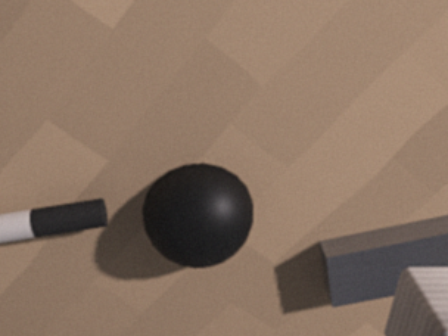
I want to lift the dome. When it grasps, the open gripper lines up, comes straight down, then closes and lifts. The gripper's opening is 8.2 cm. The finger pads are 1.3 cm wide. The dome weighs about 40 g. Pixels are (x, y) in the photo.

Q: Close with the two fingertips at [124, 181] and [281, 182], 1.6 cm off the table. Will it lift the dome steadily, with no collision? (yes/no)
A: no
